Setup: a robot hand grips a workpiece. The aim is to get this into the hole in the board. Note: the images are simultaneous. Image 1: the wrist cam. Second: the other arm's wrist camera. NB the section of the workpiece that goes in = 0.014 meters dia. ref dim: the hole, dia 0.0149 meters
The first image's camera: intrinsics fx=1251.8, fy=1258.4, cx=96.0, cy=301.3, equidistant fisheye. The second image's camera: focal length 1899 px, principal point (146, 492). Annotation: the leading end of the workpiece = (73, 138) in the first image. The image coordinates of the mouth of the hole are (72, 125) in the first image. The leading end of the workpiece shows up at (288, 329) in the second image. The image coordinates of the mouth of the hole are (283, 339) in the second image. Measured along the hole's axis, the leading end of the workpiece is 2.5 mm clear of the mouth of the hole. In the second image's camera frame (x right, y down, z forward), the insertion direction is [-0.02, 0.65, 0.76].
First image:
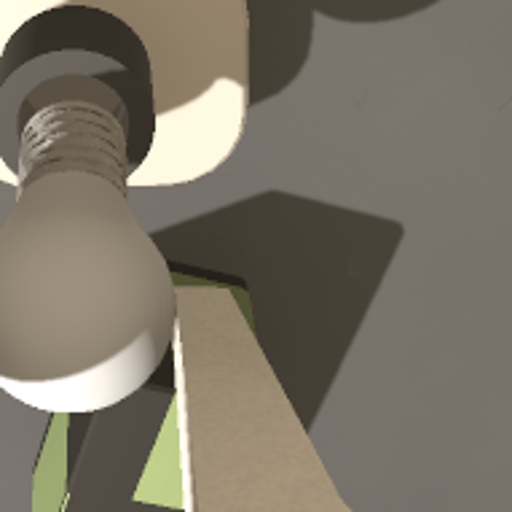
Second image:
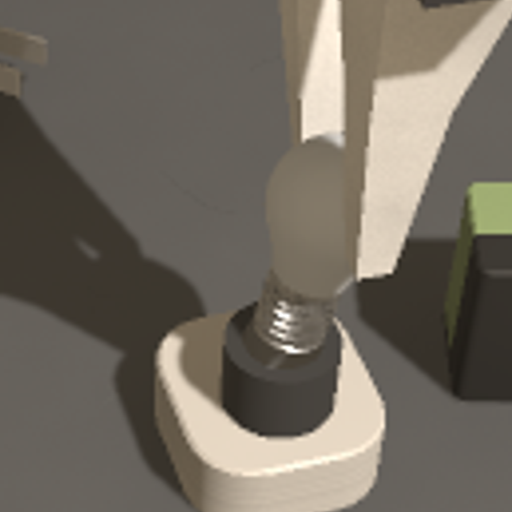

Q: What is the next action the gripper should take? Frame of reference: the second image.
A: Tilt the workpiece's rear end 11° to the left and 5° nearer to the camera, pivoting on its leading end. Shift the workpiece 0.7 mm to the left. Then guide it straight in.
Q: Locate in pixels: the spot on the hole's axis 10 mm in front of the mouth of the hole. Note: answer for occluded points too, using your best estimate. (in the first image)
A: (71, 162)
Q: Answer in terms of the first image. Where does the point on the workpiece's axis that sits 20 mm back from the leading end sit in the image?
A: (71, 249)
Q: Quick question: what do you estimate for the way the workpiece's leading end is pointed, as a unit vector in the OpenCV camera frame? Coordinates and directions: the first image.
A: [0.00, -0.75, 0.67]
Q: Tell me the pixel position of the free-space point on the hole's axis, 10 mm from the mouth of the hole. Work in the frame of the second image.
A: (287, 300)
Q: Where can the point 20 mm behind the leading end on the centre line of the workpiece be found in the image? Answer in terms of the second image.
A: (319, 245)
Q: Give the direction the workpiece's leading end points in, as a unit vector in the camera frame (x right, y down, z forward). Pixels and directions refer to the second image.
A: [-0.22, 0.67, 0.71]
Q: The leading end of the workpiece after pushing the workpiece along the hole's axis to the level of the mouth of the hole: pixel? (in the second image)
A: (287, 338)
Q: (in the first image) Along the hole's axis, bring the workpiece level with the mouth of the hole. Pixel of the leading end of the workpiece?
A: (73, 130)
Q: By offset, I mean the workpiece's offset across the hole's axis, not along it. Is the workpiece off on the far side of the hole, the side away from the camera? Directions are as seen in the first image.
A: Yes
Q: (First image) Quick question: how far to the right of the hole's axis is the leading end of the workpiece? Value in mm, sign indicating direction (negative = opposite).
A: 0.1
